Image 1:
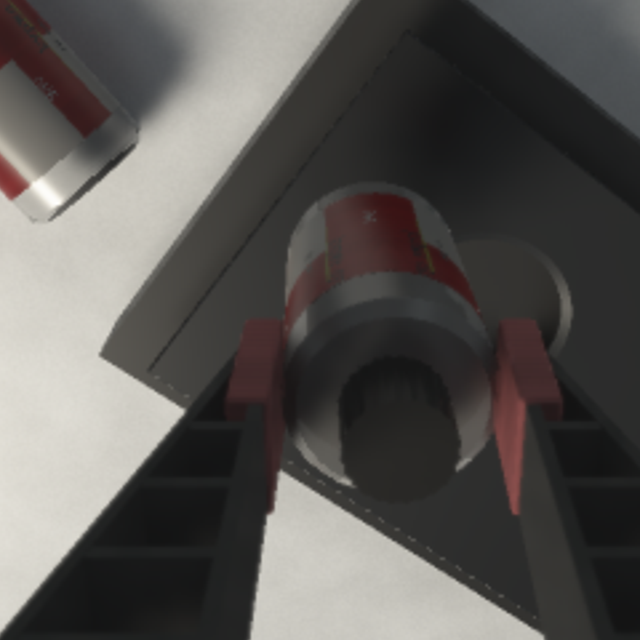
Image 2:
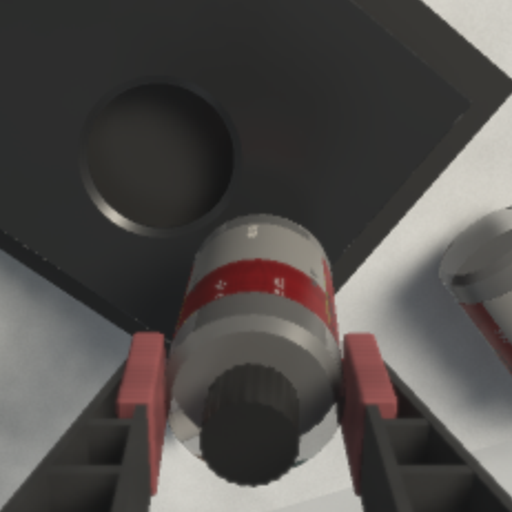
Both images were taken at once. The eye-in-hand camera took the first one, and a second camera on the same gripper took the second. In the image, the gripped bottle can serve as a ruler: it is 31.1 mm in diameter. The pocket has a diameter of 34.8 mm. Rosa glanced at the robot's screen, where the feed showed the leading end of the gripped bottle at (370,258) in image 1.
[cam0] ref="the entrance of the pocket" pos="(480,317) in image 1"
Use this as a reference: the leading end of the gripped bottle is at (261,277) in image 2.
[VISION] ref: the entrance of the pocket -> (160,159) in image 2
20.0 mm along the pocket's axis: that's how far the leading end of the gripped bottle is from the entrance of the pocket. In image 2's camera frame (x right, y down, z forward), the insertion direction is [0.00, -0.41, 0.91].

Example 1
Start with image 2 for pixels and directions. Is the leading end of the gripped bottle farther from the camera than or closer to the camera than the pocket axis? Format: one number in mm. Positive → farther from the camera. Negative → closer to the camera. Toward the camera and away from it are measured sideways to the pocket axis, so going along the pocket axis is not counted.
+19.4
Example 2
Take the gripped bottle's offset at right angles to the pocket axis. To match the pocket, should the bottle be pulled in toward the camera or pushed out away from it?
Pulled in
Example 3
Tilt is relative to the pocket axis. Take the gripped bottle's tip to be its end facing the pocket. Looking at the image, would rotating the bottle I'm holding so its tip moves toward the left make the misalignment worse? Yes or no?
No
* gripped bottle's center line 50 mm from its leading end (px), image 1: (391,387)
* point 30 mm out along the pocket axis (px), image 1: (496,386)
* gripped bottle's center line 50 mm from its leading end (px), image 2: (253,389)
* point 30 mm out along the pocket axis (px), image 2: (148,197)
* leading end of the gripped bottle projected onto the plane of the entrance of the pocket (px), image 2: (259,246)
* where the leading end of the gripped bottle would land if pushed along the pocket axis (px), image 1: (370,222)
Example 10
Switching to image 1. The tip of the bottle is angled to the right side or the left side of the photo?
It is angled to the left side.
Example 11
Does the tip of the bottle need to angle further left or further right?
Further right
